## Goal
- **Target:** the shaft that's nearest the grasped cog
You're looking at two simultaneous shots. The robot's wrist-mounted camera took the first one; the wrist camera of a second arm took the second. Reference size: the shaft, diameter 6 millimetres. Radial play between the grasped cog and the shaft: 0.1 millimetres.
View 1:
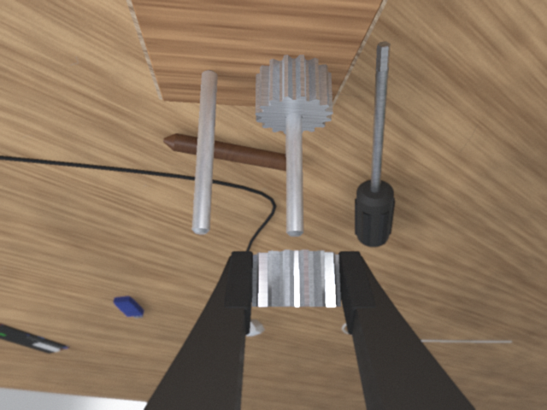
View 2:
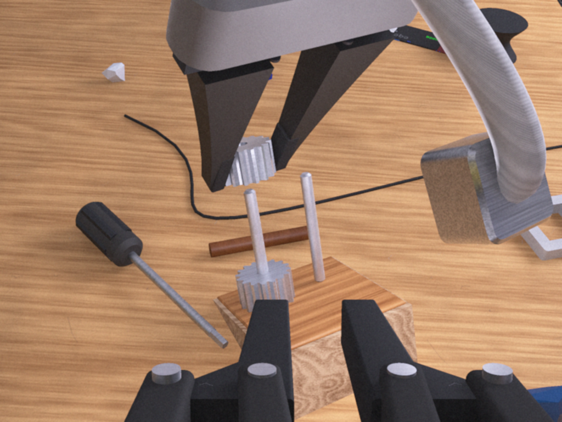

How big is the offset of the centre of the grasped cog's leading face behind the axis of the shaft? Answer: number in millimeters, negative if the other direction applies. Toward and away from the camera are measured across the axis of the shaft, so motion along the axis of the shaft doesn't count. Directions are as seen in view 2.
0.0
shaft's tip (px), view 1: (295, 235)
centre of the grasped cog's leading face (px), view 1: (295, 256)
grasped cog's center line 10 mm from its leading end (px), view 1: (295, 285)
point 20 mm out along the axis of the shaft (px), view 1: (295, 295)
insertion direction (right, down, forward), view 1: [0.00, -0.96, 0.27]
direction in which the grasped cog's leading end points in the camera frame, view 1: [0.00, -0.97, 0.26]
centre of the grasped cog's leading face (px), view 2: (246, 176)
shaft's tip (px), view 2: (249, 189)
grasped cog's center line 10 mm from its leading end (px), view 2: (243, 157)
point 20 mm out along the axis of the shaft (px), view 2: (242, 151)
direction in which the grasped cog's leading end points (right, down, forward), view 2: [0.15, 0.93, 0.34]
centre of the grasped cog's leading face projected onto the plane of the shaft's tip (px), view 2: (249, 189)
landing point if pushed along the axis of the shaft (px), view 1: (295, 235)
